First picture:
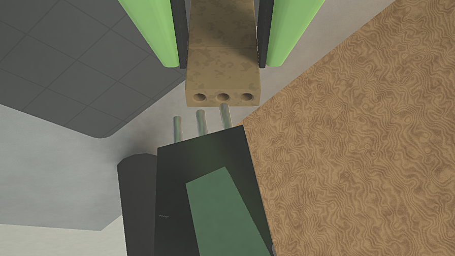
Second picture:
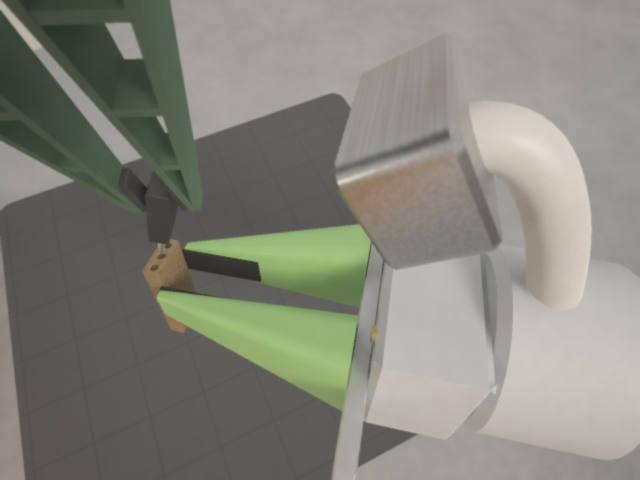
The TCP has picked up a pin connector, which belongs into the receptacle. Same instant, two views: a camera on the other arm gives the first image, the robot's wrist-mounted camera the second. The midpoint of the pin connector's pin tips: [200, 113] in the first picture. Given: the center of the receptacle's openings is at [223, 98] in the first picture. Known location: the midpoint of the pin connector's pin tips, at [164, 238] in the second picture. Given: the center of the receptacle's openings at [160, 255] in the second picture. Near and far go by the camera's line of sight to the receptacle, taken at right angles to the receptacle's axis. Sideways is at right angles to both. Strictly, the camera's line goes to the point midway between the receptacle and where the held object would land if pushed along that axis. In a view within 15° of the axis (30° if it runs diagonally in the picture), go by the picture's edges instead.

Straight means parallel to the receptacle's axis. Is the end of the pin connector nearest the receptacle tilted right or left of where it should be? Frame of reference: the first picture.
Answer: left
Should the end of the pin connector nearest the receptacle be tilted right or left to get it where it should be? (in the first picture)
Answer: right
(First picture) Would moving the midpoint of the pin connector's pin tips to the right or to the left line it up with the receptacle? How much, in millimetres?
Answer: 4.7 mm right
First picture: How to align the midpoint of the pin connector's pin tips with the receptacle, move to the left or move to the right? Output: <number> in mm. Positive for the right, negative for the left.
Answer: 4.7
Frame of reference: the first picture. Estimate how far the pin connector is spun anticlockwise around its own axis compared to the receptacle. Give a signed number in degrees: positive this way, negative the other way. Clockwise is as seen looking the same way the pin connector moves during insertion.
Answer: 13.0
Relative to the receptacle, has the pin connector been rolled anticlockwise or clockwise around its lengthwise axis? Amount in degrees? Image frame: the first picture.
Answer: 13.0° anticlockwise
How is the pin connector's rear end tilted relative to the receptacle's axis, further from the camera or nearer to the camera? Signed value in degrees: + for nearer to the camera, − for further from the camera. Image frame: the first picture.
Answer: 17.7
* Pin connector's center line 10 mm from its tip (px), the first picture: [204, 144]
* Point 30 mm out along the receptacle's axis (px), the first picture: [224, 234]
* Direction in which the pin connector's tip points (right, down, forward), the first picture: [-0.12, -0.61, 0.78]
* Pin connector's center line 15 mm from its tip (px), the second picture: [164, 215]
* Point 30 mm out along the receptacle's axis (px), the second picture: [134, 192]
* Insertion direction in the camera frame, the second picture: [-0.05, 0.65, 0.76]
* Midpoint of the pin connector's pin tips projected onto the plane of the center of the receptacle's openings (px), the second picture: [167, 245]
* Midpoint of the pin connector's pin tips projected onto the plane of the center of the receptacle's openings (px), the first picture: [201, 97]
